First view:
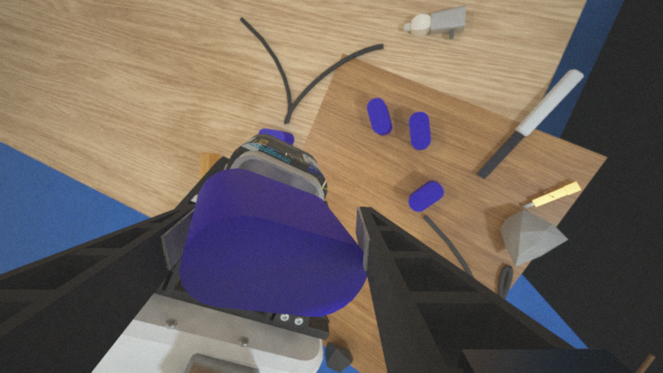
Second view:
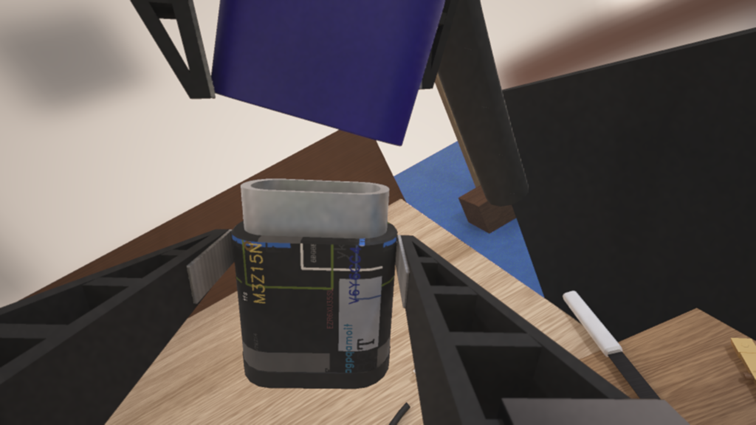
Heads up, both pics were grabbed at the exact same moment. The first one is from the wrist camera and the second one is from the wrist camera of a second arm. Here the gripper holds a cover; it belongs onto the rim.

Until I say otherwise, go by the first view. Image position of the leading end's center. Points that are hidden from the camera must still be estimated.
(269, 213)
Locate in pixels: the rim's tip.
(278, 188)
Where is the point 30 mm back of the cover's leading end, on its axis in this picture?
(287, 269)
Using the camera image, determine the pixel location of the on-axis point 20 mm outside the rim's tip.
(275, 206)
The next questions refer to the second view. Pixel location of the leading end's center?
(311, 120)
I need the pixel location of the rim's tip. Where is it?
(317, 185)
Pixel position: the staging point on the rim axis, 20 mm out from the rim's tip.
(316, 108)
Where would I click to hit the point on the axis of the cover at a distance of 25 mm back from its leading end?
(336, 7)
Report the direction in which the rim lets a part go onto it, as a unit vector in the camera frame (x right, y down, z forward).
[-0.05, 0.96, 0.27]
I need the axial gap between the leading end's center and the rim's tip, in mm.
17.0 mm
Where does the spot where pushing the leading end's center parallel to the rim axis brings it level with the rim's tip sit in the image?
(312, 188)
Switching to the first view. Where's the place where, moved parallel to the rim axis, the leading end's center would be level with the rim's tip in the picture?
(272, 197)
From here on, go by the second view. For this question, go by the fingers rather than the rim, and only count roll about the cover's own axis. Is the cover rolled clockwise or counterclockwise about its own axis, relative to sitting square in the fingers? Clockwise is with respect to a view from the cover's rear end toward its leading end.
Clockwise
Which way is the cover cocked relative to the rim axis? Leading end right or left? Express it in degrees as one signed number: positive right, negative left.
-13
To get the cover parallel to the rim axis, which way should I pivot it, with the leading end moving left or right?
Right
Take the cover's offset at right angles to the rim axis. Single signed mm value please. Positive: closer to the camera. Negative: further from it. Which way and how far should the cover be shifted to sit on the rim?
-4.2
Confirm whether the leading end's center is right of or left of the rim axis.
Left
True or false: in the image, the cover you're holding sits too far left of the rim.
True
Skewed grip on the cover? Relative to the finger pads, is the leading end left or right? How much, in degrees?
Left, 19 degrees
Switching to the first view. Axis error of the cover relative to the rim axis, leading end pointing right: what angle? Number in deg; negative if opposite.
-13
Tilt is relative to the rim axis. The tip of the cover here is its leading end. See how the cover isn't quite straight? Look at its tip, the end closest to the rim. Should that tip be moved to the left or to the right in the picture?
Right
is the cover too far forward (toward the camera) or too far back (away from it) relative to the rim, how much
too far back, 4.1 mm
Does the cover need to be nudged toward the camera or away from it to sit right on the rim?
Toward it
